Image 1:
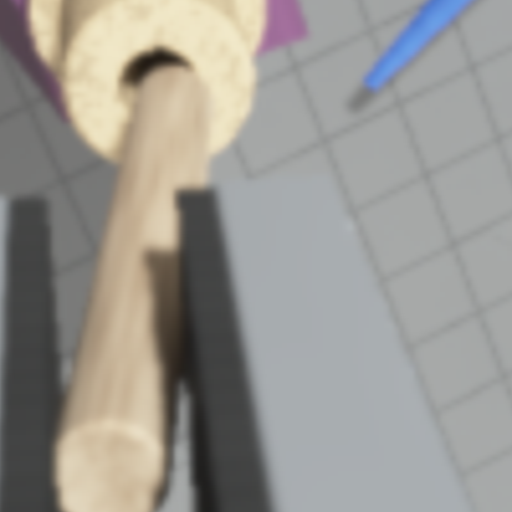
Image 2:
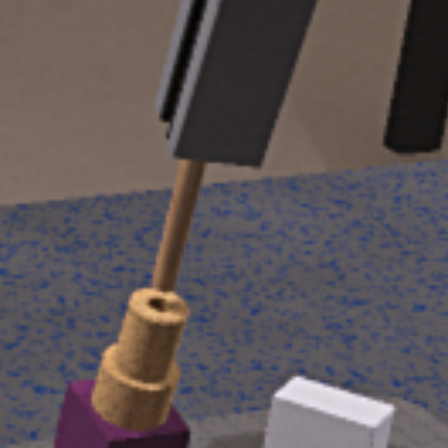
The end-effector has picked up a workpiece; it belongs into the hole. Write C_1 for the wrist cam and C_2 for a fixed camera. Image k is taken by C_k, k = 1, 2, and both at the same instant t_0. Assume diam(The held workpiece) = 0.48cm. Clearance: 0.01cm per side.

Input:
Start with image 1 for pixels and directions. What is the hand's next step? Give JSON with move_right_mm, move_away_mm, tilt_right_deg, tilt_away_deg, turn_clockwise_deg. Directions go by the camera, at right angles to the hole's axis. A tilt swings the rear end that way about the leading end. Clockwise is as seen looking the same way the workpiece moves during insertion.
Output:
{"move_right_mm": -0.8, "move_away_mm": 0.1, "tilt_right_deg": 5, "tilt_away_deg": 5, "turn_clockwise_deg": 0}
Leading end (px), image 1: (174, 104)
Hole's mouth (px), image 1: (158, 85)
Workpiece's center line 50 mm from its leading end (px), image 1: (109, 475)
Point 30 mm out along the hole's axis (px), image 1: (186, 295)
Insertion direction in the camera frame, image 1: [-0.11, -0.39, 0.91]
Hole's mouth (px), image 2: (160, 304)
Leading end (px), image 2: (163, 285)
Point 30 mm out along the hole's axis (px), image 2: (199, 173)
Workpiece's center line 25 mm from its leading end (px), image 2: (188, 183)
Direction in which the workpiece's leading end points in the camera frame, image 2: [-0.14, 0.70, 0.70]
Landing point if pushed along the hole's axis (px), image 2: (158, 302)
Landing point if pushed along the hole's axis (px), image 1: (171, 81)
